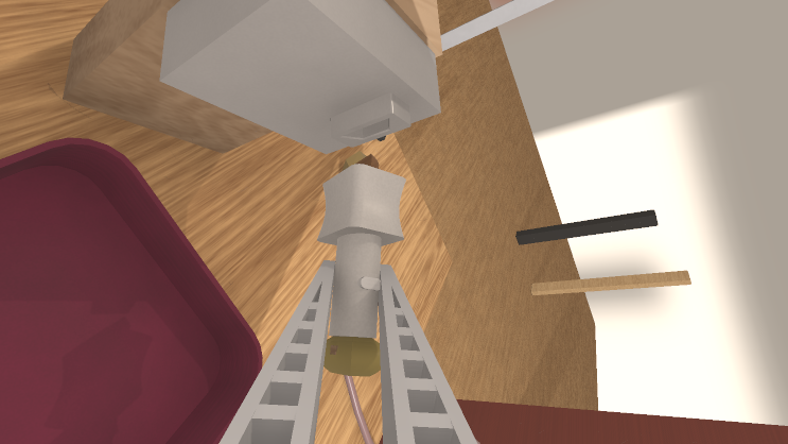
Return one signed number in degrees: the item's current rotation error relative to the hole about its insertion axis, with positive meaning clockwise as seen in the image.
-21
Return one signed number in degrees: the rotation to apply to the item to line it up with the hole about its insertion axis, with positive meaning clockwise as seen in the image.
21
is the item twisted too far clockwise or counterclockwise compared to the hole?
counterclockwise
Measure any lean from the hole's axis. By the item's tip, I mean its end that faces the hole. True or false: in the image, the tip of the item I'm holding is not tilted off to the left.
True
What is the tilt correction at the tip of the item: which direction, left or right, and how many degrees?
Left, 6°
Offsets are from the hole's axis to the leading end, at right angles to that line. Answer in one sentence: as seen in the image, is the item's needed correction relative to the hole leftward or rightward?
Its needed correction is rightward.
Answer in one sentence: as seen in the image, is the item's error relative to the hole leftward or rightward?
Its error is leftward.
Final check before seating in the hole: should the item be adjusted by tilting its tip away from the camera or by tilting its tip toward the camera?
It should be adjusted by tilting its tip 3° toward the camera.
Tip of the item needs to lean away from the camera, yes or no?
No
